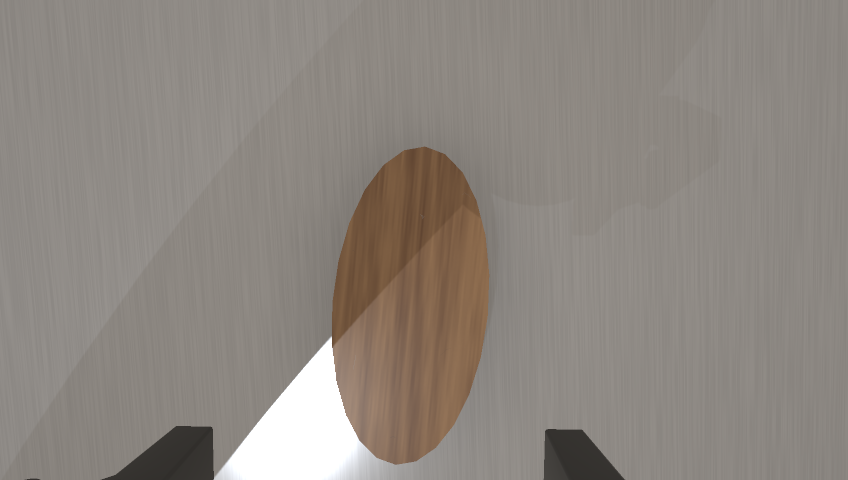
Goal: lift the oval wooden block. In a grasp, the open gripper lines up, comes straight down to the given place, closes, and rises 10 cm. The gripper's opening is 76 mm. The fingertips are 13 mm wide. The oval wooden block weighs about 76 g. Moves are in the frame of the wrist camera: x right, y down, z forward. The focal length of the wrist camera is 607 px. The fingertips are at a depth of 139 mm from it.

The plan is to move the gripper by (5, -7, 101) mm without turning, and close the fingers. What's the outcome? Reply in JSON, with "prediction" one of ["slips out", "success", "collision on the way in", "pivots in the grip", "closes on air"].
{"prediction": "success"}

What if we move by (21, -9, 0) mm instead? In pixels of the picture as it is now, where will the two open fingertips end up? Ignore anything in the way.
(303, 413) and (634, 416)

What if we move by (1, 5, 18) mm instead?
(241, 446) and (533, 449)

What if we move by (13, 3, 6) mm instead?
(274, 457) and (591, 459)
